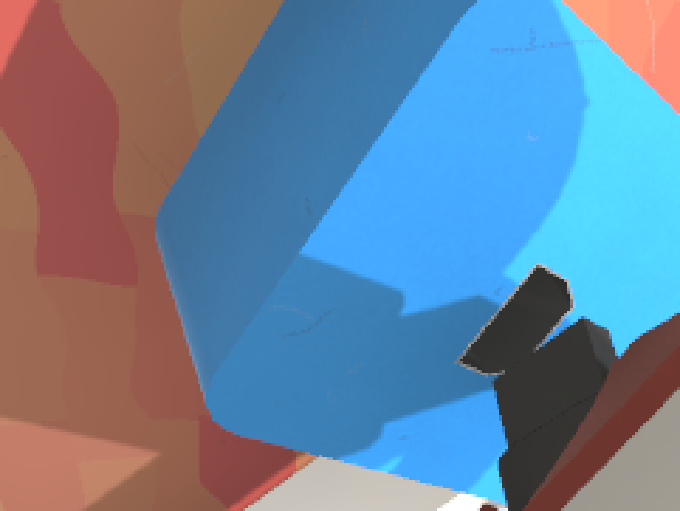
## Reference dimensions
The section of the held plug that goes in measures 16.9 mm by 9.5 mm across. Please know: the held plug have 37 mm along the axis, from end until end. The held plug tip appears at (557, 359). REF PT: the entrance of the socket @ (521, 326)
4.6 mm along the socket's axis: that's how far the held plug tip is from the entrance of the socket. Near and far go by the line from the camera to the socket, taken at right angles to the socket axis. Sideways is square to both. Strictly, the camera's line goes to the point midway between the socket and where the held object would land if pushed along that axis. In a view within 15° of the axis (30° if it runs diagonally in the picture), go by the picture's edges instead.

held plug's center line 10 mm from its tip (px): (575, 420)
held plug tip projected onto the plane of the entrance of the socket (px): (544, 338)
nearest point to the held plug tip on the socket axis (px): (535, 347)
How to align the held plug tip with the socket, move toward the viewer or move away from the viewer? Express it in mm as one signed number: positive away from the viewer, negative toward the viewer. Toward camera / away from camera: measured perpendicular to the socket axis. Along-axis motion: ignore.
-5
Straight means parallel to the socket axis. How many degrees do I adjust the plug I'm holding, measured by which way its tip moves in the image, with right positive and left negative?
-15°
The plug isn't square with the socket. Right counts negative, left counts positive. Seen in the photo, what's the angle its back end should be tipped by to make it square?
-15°
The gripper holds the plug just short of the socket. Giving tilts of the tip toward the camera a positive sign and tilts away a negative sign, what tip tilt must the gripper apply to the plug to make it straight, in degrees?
-7°
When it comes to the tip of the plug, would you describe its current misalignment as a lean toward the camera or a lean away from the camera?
Toward
